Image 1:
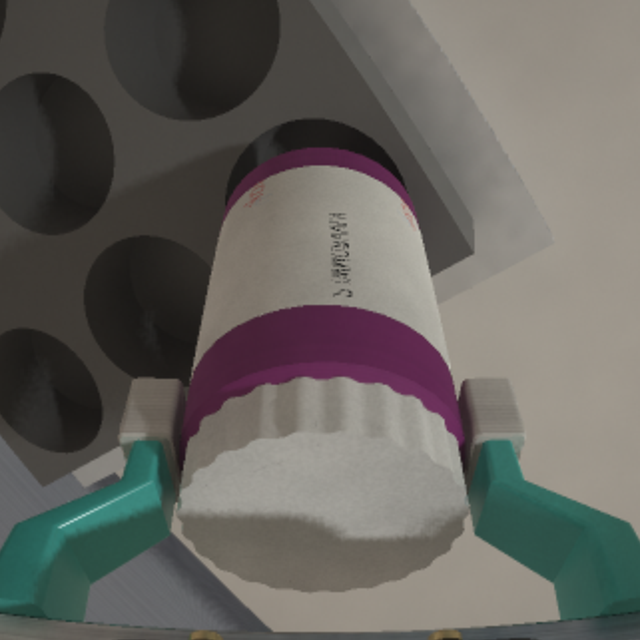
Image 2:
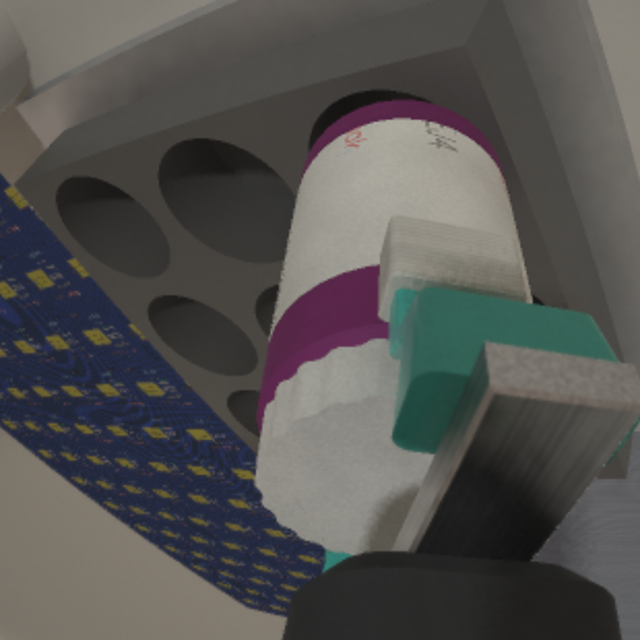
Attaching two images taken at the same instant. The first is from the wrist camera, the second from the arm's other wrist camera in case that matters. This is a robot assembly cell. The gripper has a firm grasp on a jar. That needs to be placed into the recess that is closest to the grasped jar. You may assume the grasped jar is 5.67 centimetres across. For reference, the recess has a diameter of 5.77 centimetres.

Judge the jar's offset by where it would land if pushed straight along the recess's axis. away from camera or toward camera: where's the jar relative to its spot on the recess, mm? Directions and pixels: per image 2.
toward camera, 4.0 mm
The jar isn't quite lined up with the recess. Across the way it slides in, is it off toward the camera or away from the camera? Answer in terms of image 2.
toward
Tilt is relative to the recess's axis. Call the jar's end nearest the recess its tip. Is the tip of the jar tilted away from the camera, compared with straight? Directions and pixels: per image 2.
Yes
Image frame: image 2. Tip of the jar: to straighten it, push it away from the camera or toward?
Toward
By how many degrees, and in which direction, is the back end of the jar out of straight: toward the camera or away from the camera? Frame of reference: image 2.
14.9°, toward the camera
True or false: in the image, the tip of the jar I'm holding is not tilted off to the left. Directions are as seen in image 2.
False
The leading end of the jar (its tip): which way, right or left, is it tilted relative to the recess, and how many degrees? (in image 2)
Left, 13.5°
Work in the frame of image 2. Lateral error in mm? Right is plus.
2.8 mm
